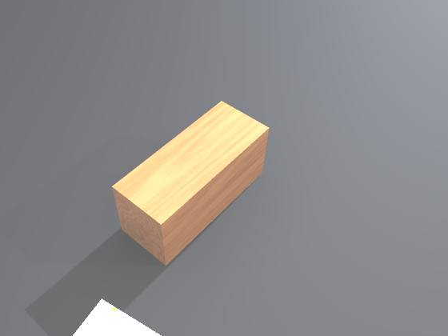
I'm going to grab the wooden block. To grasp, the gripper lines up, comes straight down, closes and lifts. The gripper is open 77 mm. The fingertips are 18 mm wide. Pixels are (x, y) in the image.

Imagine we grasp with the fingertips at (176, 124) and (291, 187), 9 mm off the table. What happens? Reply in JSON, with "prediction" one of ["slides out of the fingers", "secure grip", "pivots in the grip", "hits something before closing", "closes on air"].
{"prediction": "secure grip"}
